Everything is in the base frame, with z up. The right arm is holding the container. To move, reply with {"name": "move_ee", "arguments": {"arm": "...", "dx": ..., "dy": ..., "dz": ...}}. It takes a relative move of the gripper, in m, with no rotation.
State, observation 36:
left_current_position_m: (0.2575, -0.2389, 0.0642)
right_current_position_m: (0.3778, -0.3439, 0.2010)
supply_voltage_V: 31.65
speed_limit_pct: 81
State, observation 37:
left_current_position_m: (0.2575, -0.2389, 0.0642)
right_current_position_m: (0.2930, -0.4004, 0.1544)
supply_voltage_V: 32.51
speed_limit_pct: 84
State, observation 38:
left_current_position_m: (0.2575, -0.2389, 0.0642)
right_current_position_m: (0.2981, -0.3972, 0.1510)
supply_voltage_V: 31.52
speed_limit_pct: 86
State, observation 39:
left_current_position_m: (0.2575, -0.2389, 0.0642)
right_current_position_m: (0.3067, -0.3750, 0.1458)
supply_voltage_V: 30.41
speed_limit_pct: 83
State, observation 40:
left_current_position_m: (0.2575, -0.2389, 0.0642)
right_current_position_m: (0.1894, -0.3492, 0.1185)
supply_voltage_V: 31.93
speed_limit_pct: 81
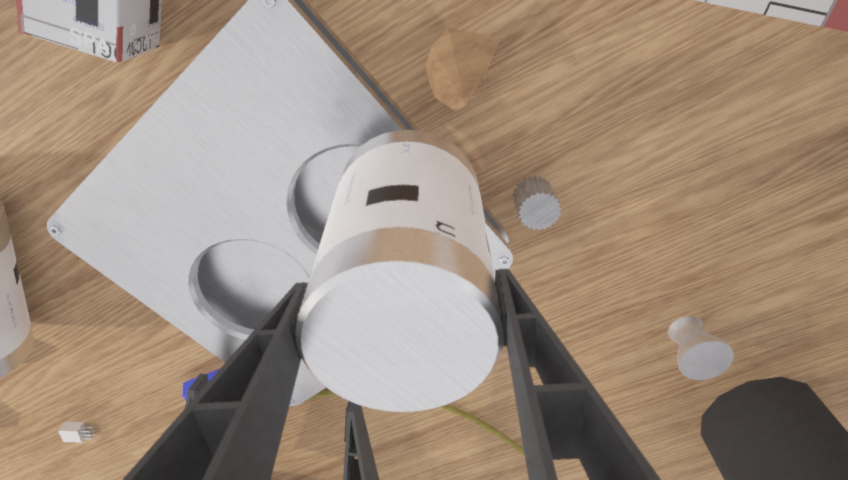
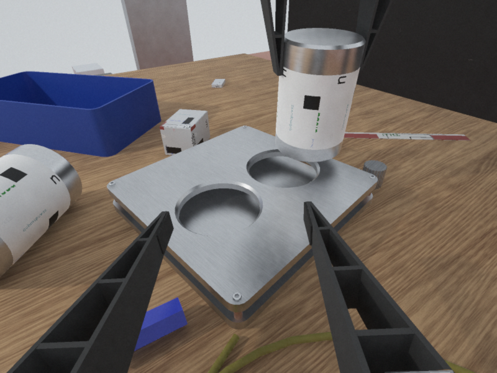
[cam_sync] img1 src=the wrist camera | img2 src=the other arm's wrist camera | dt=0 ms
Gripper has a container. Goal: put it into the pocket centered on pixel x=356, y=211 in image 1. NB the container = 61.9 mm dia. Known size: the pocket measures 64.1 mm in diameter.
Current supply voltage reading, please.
31.93 V
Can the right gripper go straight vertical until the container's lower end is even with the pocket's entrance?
{"name": "move_ee", "arguments": {"arm": "right", "dx": 0.0000, "dy": 0.0000, "dz": -0.0126}}
